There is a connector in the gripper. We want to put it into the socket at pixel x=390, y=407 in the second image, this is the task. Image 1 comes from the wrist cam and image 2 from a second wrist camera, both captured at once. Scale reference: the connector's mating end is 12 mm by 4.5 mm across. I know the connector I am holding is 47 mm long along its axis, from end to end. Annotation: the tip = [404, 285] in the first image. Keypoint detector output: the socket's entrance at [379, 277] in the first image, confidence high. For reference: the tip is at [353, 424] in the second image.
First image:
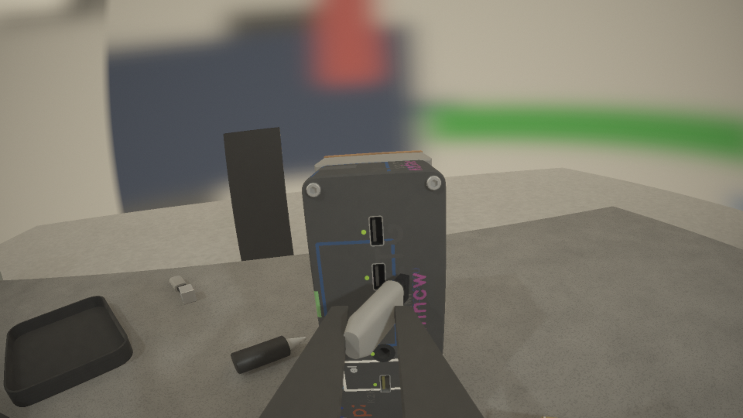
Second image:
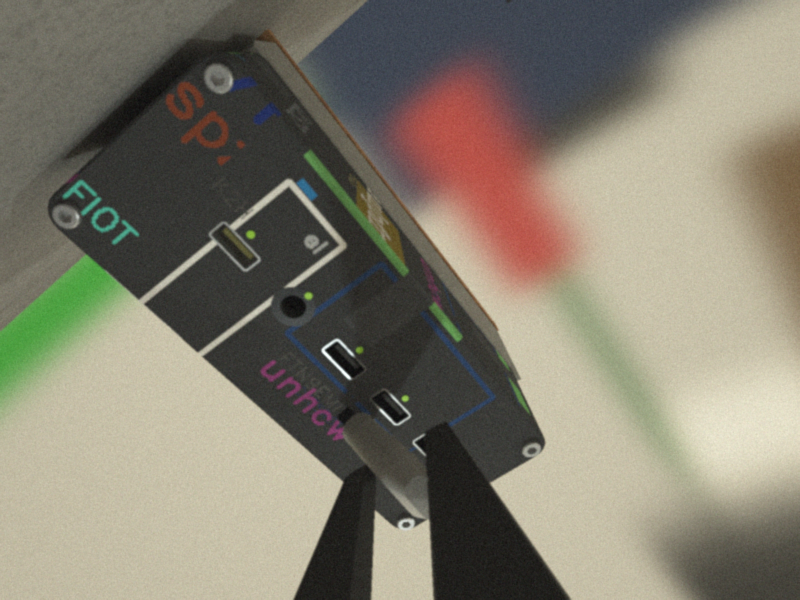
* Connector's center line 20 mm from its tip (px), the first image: [385, 308]
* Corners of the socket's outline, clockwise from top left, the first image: [372, 264], [384, 263], [385, 289], [374, 289]
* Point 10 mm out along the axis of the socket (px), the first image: [379, 287]
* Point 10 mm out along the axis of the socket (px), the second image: [392, 429]
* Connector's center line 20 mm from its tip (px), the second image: [378, 450]
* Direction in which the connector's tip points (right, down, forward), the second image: [-0.41, -0.11, 0.90]
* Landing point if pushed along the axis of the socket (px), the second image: [353, 418]
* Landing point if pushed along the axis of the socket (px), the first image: [404, 283]
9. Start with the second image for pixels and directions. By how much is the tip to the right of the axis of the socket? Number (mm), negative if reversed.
-11.1
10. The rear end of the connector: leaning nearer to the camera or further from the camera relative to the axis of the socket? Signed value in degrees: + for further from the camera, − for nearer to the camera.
-18
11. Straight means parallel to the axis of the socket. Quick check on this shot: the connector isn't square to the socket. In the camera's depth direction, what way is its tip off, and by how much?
Away from the camera, 18°
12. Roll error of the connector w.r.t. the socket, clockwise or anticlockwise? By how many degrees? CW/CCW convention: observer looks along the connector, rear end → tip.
Clockwise, 4°
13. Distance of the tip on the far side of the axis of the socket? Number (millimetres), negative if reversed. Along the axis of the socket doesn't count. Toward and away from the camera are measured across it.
3.6
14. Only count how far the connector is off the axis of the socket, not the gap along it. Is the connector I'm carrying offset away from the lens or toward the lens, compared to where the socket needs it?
It's offset away from the lens.
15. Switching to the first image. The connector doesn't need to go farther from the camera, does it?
No, it doesn't.
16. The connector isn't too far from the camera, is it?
Yes, it is.
